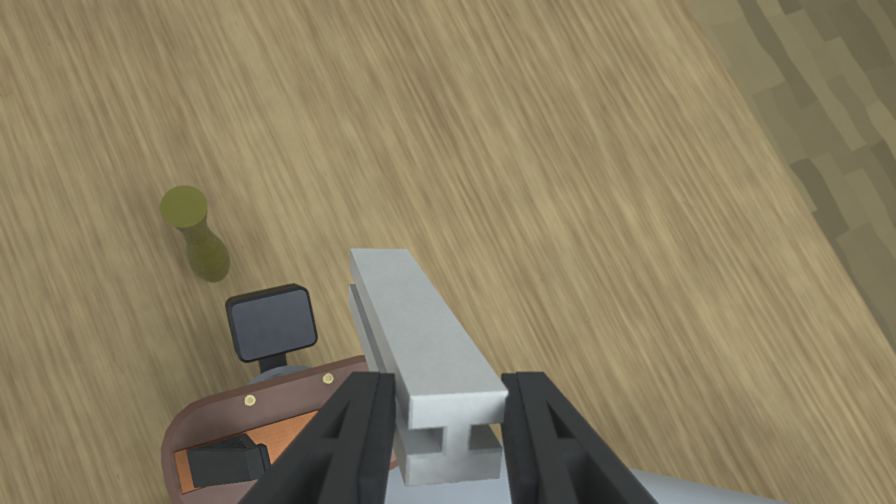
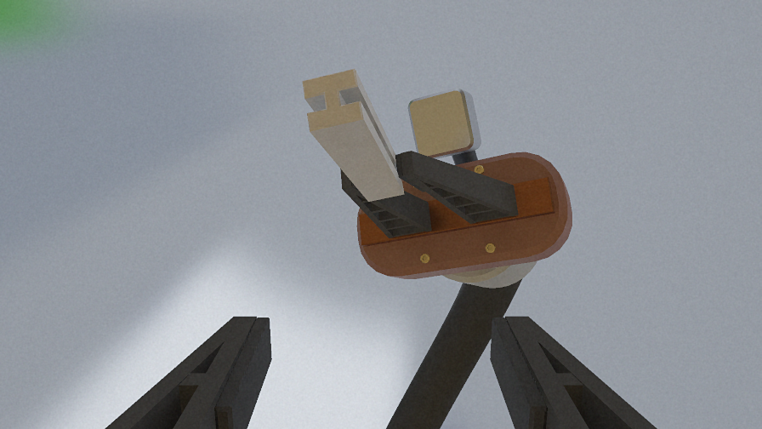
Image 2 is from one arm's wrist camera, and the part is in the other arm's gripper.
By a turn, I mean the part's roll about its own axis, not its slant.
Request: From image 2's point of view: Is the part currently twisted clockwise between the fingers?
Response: No
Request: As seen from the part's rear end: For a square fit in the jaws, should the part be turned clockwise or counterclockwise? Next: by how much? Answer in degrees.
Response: Counterclockwise, 3.9 deg
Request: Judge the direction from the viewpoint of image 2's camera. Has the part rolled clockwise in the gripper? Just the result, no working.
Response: No
